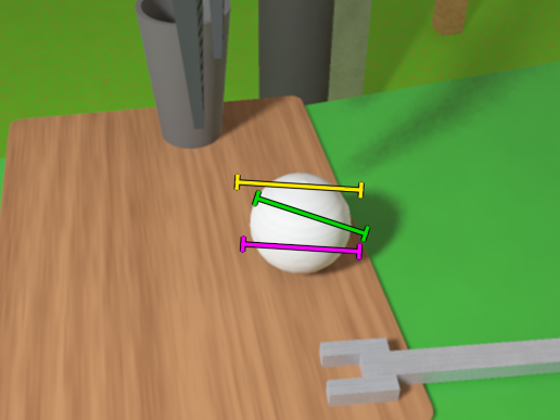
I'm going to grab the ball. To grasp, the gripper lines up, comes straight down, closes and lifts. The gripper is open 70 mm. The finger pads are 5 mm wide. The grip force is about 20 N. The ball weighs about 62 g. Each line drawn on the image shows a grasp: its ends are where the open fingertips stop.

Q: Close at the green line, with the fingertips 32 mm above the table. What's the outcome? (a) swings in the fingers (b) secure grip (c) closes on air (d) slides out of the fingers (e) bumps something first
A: b
